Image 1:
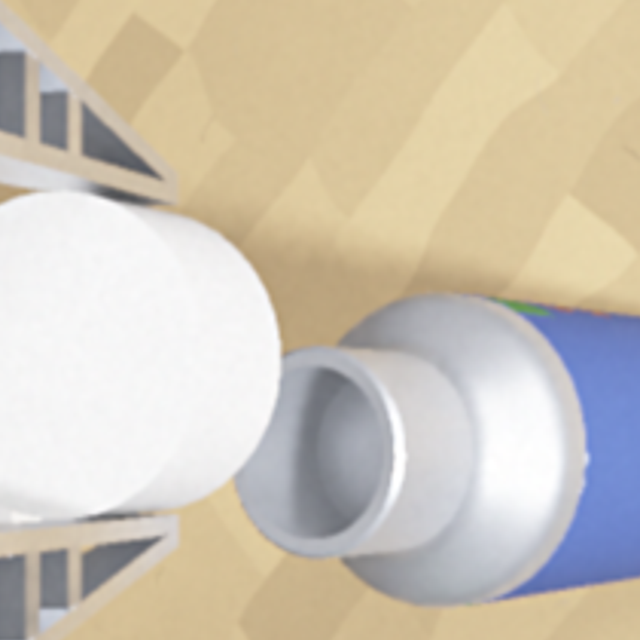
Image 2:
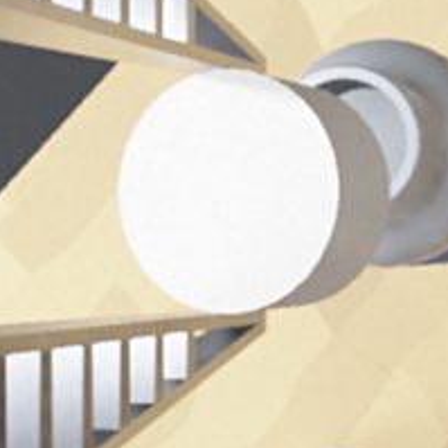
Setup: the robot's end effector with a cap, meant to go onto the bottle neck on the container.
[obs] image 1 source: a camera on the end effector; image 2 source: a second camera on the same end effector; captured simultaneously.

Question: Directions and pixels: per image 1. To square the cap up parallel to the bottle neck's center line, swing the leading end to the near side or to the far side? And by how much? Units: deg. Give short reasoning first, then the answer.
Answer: If it were straight, the cap would be seen about 42° from end-on
It's seen about 30° from end-on
Its rear end leans 42 - 30 = 12° to the near side, so its leading end points to the far side
Final answer: 12° to the near side

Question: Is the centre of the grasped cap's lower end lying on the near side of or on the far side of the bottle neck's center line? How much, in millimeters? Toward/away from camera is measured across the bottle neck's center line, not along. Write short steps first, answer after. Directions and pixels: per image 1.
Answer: Image 1: leading end at (143, 361), bottle neck at (311, 452)
Image 2: leading end at (288, 195), bottle neck at (343, 141)
Let g be the gap along the axis, d the offset away from image 1's camera, and s the offset downward in image 1
s ≈ -8.1 mm
In image 1 it looks 14.2 mm out along the axis: 0.6 g + 0.8 d + 0.03 s = 14.2
In image 2 it looks 4.4 mm out along the axis: 0.27 g - 0.93 d + 0.25 s = 4.4
Solving: g = 24.0 mm, d = 0.1 mm
Final answer: 0.1 mm to the far side

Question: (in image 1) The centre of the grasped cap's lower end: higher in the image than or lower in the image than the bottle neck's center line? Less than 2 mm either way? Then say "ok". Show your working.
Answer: Leading end at (143, 361), bottle neck at (311, 452)
Gap along the axis ≈ 24.0 mm
Pushed straight on, it lands at (311, 369)
Its miss has a component of 82.7 px toward the top of the picture
Scale that way ≈ 10.2 px/mm
Offset = 82.7 / 10.2 = 8.1 mm
Final answer: higher
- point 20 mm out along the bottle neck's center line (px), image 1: (175, 455)
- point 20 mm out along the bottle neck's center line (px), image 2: (298, 128)
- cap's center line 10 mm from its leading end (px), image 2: (243, 192)
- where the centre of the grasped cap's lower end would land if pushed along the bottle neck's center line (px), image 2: (344, 202)
